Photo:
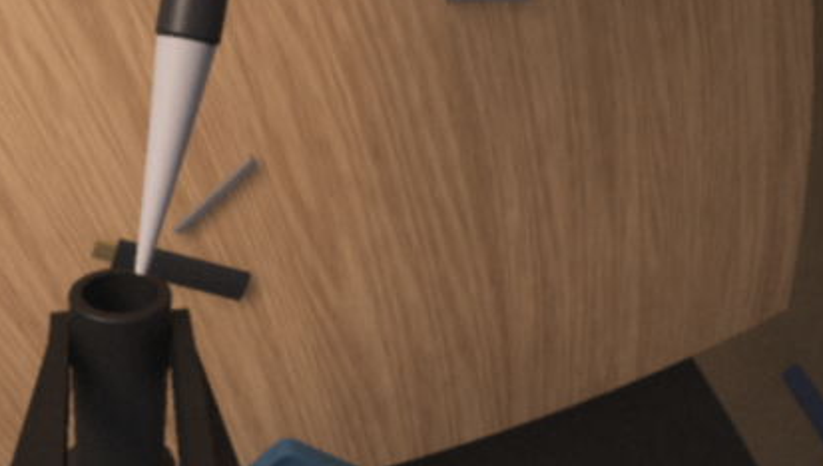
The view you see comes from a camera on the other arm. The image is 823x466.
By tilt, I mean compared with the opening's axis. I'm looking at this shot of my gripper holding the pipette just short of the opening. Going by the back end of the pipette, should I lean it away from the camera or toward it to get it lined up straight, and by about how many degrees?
Toward the camera, 16°
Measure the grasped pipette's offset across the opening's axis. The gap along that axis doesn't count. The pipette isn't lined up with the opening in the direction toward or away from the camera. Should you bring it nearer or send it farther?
Farther
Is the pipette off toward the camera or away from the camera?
toward the camera
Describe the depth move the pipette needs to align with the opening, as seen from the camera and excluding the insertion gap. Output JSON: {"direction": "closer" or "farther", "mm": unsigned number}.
{"direction": "farther", "mm": 2}
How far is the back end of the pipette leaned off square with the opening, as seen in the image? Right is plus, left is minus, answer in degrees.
12°
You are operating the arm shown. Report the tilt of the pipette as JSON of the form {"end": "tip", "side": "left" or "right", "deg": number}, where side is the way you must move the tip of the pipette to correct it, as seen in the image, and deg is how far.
{"end": "tip", "side": "right", "deg": 12}
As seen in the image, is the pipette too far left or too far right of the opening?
Too far right
